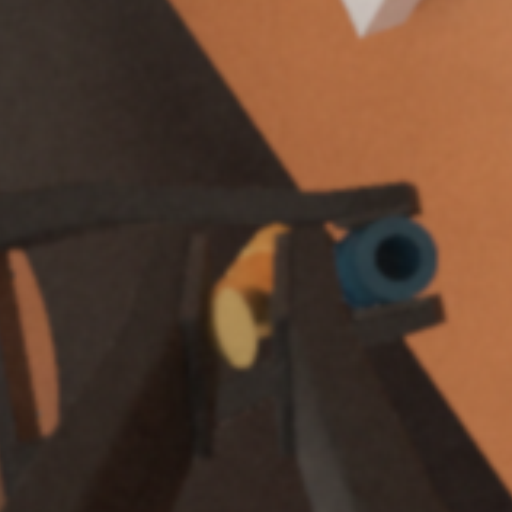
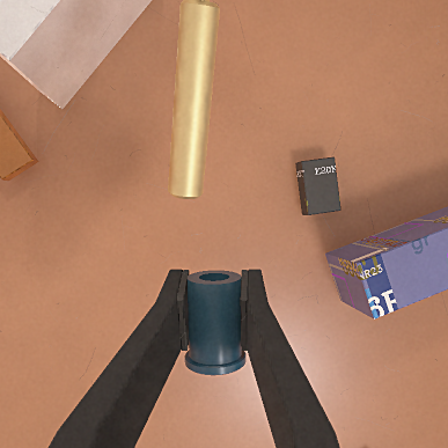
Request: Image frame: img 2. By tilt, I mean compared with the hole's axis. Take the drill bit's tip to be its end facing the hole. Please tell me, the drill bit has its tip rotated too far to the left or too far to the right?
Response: Too far to the left.

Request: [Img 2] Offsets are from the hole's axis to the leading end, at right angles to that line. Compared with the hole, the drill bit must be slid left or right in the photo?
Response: Right

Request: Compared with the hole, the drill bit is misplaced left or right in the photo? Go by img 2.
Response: Left

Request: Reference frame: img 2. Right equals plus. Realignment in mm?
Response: 8.2 mm

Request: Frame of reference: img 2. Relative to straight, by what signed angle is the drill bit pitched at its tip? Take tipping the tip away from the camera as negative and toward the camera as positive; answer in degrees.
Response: -11°

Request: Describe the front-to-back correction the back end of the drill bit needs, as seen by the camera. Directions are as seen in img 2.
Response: Leaning away from the camera

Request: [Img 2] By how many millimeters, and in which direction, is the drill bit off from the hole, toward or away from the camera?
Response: 27.8 mm toward the camera

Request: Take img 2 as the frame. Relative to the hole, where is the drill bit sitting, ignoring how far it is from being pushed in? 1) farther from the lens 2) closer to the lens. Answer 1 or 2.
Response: 2
